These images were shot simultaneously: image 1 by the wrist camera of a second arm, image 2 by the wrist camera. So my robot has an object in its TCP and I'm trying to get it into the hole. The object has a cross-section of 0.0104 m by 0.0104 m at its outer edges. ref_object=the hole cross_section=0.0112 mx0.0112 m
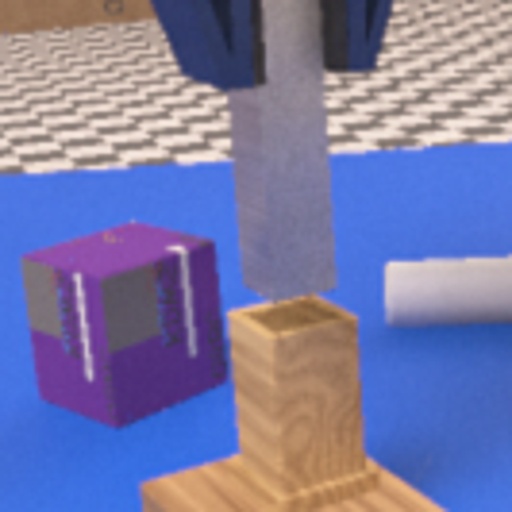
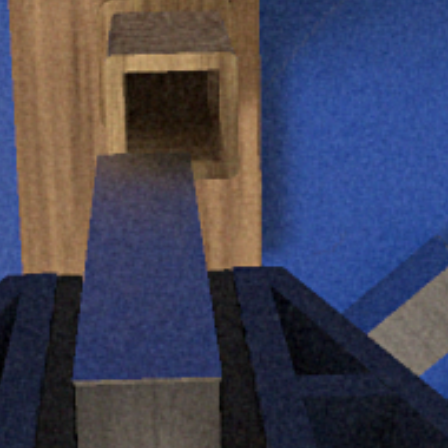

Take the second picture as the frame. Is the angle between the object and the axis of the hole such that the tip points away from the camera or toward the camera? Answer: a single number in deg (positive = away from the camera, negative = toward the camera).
0
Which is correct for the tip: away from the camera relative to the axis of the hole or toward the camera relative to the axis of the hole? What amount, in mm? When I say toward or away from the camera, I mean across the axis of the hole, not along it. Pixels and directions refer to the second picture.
6.9 mm away
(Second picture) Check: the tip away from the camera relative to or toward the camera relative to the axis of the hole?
away
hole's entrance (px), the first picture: (291, 314)
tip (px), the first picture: (289, 287)
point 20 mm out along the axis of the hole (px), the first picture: (282, 189)
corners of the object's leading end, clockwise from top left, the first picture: (242, 286), (304, 272), (337, 289), (274, 304)
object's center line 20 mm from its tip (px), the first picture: (280, 155)
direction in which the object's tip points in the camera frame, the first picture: [0.06, 0.95, 0.31]
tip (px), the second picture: (144, 196)
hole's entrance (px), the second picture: (172, 117)
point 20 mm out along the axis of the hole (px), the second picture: (178, 174)
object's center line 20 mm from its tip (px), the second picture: (146, 270)
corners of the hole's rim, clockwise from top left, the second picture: (123, 73), (219, 70), (220, 161), (126, 164)
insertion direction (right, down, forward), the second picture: [-0.01, -0.18, 0.98]
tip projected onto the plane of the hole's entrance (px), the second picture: (144, 175)
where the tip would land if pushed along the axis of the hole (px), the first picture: (292, 332)
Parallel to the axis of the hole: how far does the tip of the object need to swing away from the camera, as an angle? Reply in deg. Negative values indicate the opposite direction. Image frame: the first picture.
0
